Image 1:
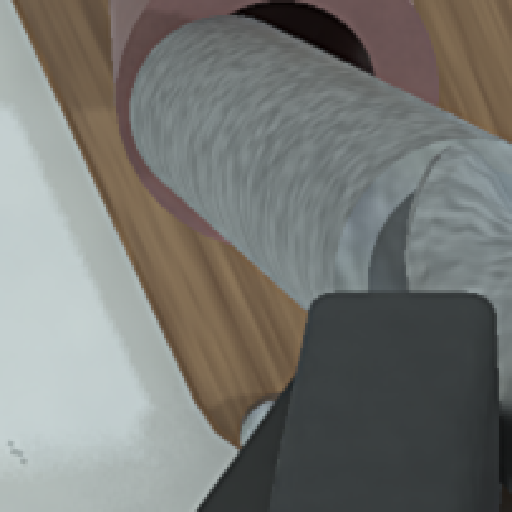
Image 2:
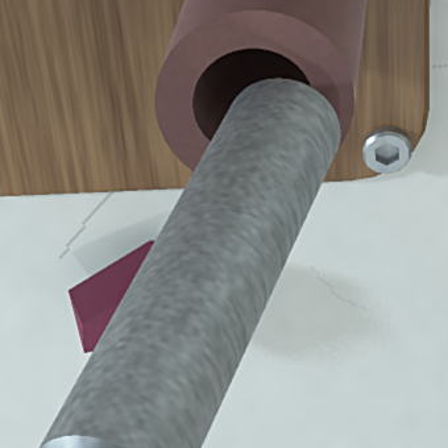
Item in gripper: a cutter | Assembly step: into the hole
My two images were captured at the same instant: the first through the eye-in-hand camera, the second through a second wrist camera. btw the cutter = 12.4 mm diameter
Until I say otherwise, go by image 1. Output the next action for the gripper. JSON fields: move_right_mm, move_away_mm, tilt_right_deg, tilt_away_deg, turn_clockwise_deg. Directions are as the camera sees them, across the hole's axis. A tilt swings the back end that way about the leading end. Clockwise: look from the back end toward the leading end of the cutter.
{"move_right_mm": 4.0, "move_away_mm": 0.8, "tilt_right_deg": -10, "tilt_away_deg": 5, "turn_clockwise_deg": 0}
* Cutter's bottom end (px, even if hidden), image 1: (220, 106)
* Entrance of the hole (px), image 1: (279, 95)
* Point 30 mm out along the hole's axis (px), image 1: (317, 227)
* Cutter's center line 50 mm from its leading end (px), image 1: (418, 239)
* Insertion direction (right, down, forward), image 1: [-0.20, -0.18, 0.96]
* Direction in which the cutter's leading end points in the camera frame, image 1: [-0.34, -0.05, 0.94]
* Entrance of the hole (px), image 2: (252, 104)
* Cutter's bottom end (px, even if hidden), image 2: (286, 123)
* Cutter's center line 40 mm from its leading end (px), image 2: (169, 353)
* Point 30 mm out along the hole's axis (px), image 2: (218, 250)
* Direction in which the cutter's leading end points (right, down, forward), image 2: [0.42, -0.66, 0.62]
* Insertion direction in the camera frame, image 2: [0.26, -0.63, 0.73]
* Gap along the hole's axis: 2.1 mm
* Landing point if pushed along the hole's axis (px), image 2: (288, 114)
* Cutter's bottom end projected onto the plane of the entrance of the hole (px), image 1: (218, 97)

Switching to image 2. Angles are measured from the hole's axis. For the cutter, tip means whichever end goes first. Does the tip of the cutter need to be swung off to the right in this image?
No.

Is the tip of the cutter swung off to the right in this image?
Yes.
